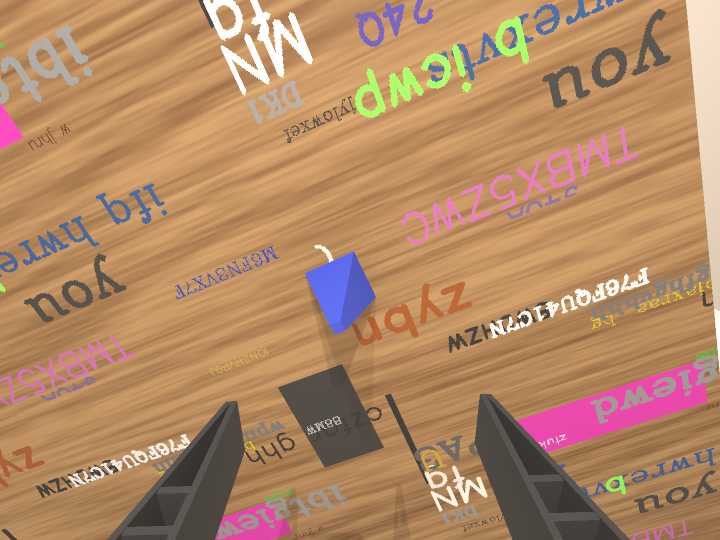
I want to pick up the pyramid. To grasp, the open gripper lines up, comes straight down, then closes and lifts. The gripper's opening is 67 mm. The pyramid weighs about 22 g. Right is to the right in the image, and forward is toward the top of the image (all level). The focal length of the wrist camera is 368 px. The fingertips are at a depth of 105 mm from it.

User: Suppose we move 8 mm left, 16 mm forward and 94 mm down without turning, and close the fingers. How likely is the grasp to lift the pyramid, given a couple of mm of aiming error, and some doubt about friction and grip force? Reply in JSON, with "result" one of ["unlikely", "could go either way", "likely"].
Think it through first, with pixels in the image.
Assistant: Open fingertips: (275, 265) and (406, 262)
Their height above the table: 34 mm
Way in: clear.
Between the pads: nothing. They close 6 mm to the side of it.
Answer: {"result": "unlikely"}

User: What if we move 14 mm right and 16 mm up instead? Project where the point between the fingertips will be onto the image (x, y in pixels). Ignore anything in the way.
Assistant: (419, 469)

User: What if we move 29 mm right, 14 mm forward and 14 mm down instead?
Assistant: (452, 353)
